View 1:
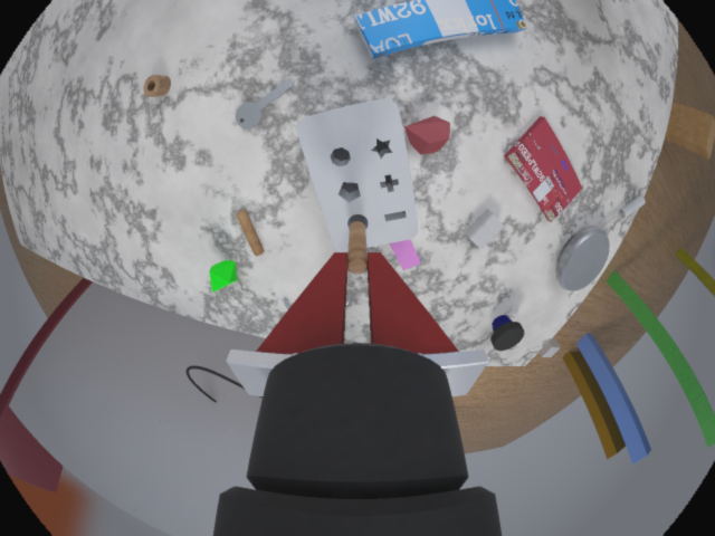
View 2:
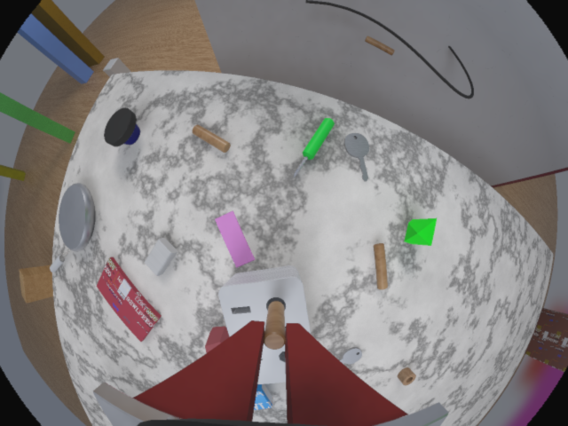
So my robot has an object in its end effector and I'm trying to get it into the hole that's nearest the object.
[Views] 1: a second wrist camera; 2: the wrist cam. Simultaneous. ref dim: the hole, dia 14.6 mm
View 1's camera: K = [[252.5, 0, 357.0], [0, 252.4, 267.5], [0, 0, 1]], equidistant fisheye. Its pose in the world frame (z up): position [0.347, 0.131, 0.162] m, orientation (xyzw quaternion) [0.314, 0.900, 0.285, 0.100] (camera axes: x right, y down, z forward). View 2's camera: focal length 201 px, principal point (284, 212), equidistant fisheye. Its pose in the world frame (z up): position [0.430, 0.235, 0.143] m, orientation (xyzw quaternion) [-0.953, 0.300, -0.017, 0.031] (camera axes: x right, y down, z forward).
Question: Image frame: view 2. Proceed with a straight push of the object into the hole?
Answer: Yes. It's lined up and straight, so slide it straight in.
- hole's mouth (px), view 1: (357, 223)
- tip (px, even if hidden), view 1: (357, 228)
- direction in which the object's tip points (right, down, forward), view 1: [0.00, -0.58, 0.82]
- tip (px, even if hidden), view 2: (276, 307)
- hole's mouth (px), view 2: (276, 306)
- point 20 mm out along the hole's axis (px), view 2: (275, 317)
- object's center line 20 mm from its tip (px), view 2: (275, 320)
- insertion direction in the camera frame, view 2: [-0.01, 0.07, 1.00]
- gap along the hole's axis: 5 mm
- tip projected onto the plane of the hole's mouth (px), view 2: (276, 305)
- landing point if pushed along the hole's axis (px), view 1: (357, 224)
